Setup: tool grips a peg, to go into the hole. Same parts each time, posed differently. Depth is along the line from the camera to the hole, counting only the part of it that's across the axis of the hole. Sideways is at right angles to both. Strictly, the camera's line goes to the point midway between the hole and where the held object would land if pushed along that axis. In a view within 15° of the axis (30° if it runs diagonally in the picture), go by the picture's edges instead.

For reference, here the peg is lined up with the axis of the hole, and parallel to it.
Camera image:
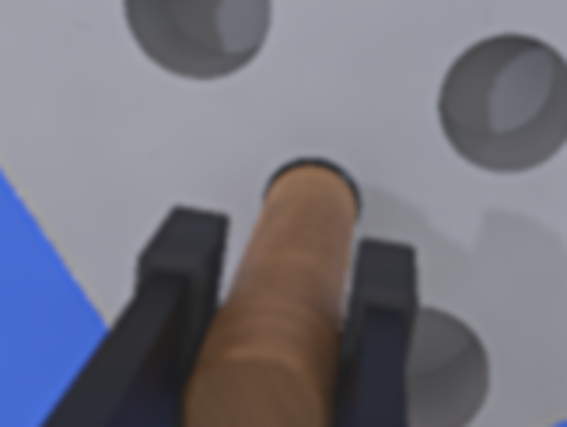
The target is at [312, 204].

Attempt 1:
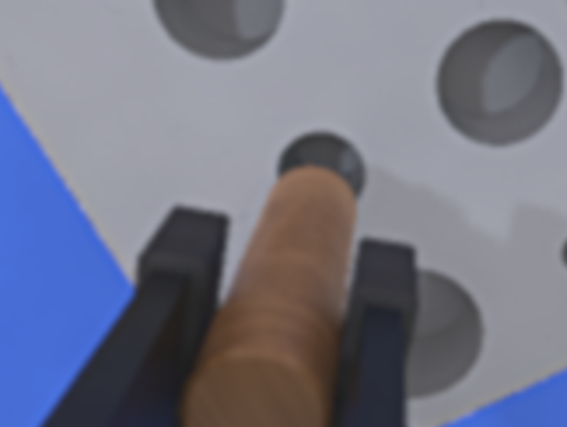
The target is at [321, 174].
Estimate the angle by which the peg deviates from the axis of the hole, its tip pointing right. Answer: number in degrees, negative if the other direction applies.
0
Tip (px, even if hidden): [312, 209]
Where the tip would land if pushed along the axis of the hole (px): [320, 176]
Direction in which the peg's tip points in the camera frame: [-0.02, -0.32, 0.95]

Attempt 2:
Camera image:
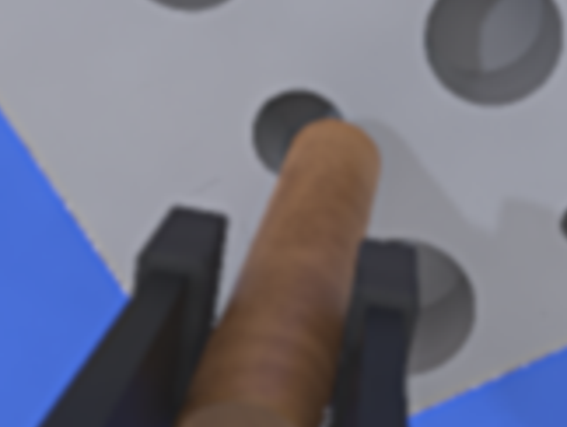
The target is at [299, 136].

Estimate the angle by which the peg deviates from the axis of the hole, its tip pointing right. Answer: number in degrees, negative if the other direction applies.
1
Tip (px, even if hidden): [336, 160]
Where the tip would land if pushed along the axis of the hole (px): [340, 143]
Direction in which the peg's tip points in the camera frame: [0.07, -0.49, 0.87]

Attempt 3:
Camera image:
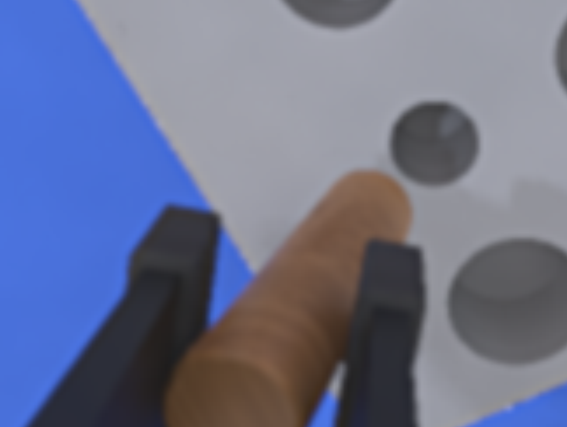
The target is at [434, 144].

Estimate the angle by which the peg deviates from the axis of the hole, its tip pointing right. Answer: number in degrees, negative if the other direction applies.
10
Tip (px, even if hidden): [369, 211]
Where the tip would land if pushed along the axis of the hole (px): [373, 170]
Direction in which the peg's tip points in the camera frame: [0.16, -0.32, 0.94]

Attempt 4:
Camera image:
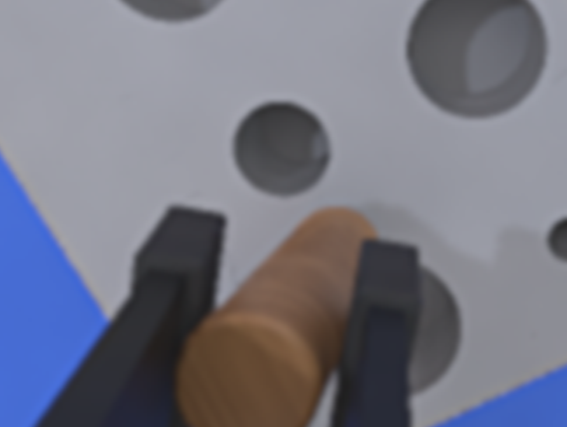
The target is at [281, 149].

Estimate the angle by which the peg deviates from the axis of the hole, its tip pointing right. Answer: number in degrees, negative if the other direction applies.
5
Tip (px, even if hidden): [336, 249]
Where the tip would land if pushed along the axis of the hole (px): [339, 239]
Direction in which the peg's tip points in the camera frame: [0.05, -0.18, 0.98]
